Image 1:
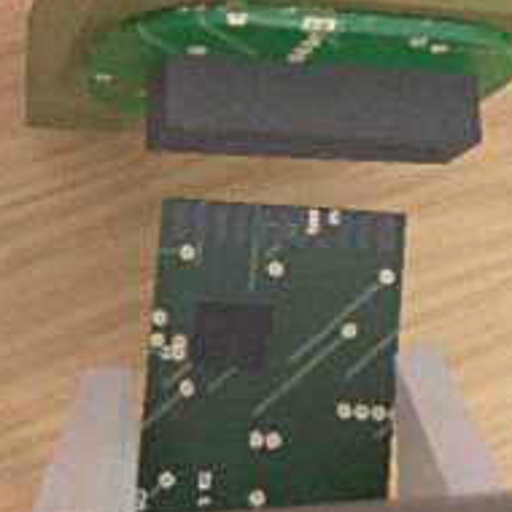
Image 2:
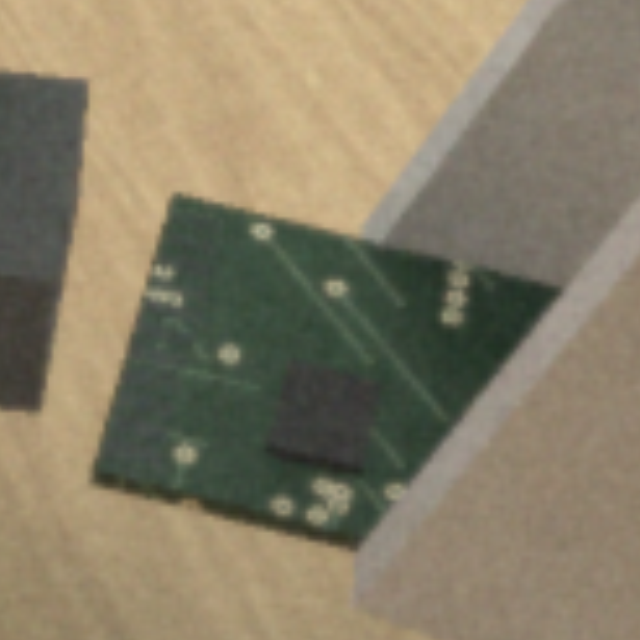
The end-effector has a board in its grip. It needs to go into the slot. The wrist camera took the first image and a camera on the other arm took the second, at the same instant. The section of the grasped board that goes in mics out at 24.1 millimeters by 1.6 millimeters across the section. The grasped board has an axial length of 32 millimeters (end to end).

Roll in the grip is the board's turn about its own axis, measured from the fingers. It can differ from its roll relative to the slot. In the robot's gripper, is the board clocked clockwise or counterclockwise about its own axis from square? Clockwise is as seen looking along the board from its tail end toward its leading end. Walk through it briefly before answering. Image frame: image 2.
Across its leading end, its midline runs from (90,476) to (170,199)
Square in the fingers, that would run from (92,464) to (168,211)
So it's rolled about 5° counterclockwise
=> counterclockwise
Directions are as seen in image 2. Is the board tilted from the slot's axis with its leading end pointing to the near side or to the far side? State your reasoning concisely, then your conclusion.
If it were straight, the board would be seen about 89° from end-on
It's seen about 87° from end-on
Its tail end leans 89 - 87 = 2° to the near side, so its leading end points to the far side
=> far side
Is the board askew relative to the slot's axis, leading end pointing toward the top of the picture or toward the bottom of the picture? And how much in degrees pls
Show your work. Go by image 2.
Leading end at (131,333)
20 mm back along its center line: (440,410)
If it were straight, that would be at (447,366)
The difference has a component of 43.7 px toward the bottom of the picture
At about 15.91 px/mm, that's 43.7 / 15.91 = 2.7 mm
Its tail end leans asin(2.7 / 20) = 8° that way, so its leading end points toward the top of the picture
=> 8 deg up
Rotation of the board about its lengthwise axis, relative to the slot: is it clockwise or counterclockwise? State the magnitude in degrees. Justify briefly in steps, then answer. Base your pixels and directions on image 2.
Across its leading end, its midline runs from (90,476) to (170,199)
Matched to the slot, that would run from (102,417) to (158,256)
So it's rolled about 23° counterclockwise
=> 23 deg counterclockwise
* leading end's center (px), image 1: (285,206)
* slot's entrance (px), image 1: (316,147)
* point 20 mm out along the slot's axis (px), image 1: (326,355)
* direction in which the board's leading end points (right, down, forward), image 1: [0.07, -0.98, 0.17]
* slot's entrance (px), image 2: (66,238)
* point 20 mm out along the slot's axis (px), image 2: (383,271)
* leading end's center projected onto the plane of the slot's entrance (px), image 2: (58,325)
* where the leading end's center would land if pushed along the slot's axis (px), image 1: (283,160)
